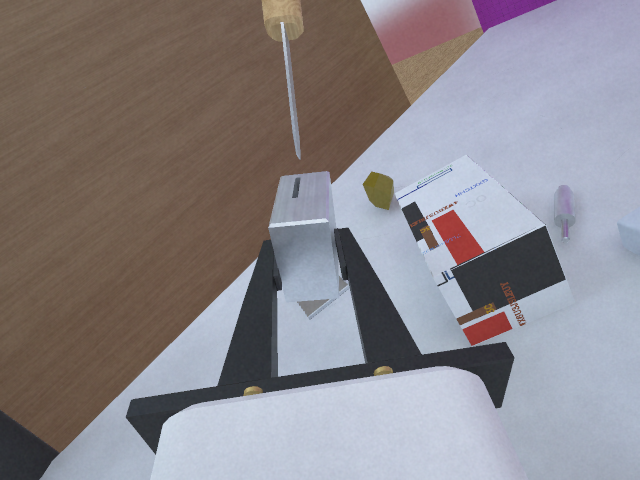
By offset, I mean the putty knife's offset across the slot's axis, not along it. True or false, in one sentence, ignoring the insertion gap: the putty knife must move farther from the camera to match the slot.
False, it must not move farther from the camera.
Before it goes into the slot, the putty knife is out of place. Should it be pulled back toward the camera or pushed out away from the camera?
Pulled back
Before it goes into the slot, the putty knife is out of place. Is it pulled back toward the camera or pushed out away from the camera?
Pushed out
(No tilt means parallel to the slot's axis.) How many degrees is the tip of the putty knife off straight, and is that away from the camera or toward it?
31°, toward the camera
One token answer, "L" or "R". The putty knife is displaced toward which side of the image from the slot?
R
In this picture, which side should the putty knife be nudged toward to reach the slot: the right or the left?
It should be nudged toward the left.
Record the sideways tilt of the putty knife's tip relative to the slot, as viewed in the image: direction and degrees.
Left, 4°
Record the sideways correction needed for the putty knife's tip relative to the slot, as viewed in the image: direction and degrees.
Right, 4°
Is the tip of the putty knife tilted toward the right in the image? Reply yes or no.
no
